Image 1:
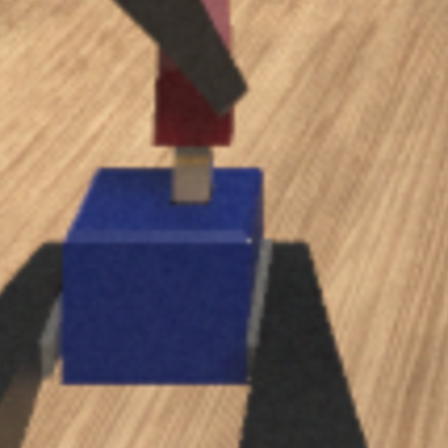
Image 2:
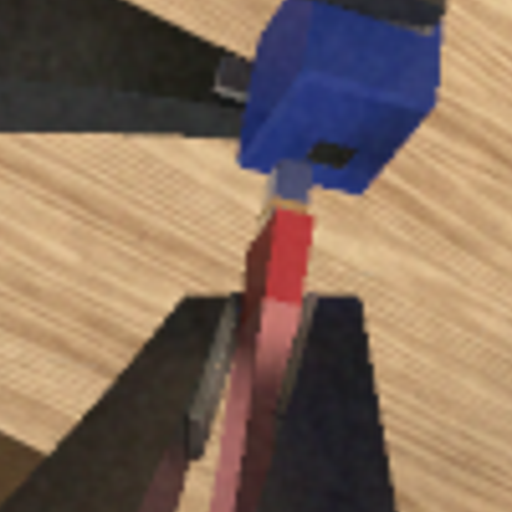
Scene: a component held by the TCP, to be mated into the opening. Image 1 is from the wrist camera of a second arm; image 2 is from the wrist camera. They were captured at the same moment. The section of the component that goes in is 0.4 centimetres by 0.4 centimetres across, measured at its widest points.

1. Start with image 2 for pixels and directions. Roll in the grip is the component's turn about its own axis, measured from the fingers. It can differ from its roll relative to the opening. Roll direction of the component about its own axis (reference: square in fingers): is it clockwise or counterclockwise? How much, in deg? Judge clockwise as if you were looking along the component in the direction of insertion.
Hard to tell from this view: probably between 36.0 deg clockwise and 2.0 deg clockwise. A closer look or another angle would help.

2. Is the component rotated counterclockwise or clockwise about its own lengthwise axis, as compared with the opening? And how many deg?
Hard to tell from this view: somewhere between 15.0 deg clockwise and 18.0 deg counterclockwise. I'd look again from closer, or from another side.

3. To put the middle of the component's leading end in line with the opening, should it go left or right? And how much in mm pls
right, 4.1 mm

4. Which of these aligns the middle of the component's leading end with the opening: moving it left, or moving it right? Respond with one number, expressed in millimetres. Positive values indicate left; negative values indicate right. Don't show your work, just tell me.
-4.1

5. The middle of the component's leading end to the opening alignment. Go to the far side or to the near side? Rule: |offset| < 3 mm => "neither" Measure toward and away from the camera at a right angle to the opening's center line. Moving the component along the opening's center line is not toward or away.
neither
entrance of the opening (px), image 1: (192, 194)
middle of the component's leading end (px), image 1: (193, 195)
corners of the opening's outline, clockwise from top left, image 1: (176, 184), (214, 184), (208, 204), (170, 204)
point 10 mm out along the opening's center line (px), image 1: (193, 108)
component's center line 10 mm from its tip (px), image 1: (194, 106)
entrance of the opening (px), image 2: (330, 155)
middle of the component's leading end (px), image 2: (290, 168)
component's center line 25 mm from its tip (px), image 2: (251, 436)
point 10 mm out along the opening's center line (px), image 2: (318, 250)
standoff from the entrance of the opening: 2.0 mm
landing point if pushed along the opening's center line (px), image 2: (293, 149)
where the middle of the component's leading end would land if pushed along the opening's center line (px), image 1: (193, 213)

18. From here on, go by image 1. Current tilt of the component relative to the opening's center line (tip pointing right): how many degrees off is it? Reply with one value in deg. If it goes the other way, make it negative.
0.0
